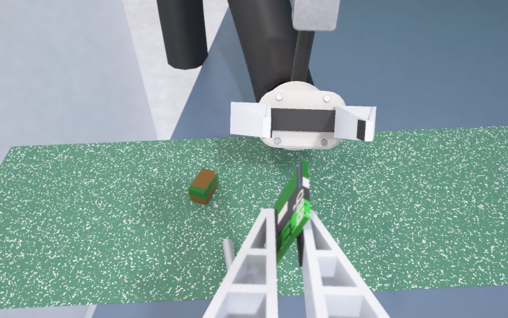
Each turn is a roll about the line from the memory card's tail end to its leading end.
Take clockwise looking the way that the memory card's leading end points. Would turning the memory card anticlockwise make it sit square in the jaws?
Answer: yes

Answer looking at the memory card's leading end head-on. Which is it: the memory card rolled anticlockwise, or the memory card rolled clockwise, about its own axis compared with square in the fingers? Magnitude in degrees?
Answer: anticlockwise, 25°
